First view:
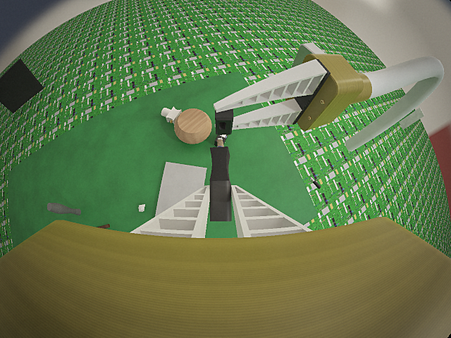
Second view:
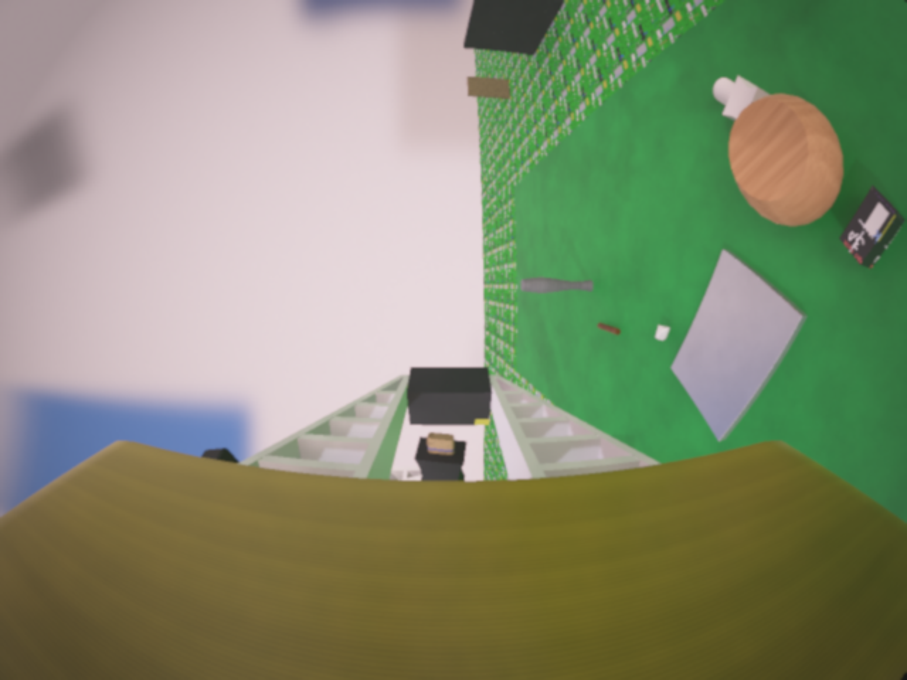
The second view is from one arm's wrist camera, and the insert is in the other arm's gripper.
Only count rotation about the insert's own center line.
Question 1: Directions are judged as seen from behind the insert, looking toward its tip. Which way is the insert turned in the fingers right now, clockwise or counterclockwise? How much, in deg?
7° counterclockwise
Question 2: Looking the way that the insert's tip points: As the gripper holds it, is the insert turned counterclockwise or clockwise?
Counterclockwise
